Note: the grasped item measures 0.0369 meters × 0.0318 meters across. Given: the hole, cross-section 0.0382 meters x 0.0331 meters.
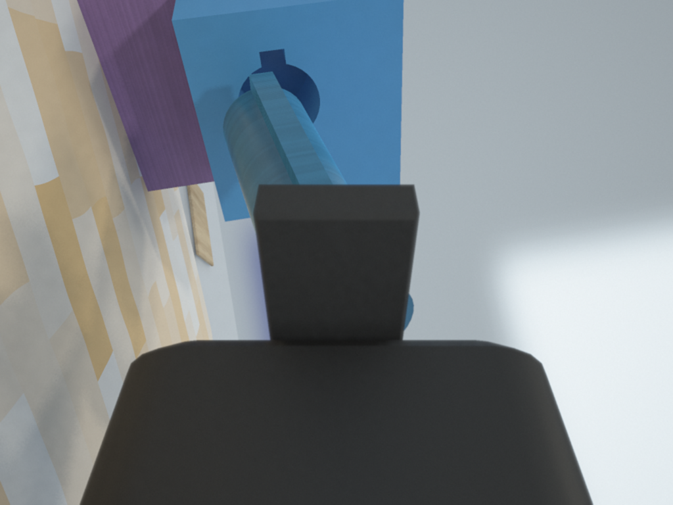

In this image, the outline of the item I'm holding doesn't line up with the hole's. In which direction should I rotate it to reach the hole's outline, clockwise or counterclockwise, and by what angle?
Counterclockwise, 4°.
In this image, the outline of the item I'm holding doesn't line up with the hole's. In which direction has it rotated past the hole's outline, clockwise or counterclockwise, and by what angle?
Clockwise, 4°.
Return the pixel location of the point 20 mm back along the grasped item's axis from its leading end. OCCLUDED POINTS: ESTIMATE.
(278, 155)
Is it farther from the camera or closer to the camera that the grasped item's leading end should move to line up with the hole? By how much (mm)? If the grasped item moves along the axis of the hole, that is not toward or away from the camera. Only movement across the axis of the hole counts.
0.8 mm farther
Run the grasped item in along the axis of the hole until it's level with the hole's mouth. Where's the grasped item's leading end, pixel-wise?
(262, 104)
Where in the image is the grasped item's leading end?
(265, 126)
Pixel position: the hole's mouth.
(279, 104)
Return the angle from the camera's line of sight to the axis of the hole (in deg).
25
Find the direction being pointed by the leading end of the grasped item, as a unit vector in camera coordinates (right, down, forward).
[-0.32, -0.67, 0.67]
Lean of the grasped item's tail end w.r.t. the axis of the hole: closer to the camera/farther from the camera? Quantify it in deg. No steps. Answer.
4 deg farther
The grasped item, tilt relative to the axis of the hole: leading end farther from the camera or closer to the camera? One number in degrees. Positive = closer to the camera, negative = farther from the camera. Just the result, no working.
4
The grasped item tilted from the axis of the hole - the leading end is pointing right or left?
Left
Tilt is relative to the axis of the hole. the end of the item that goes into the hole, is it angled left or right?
left
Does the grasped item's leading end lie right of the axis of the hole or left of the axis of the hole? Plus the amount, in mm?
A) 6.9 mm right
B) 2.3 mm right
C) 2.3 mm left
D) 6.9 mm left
D
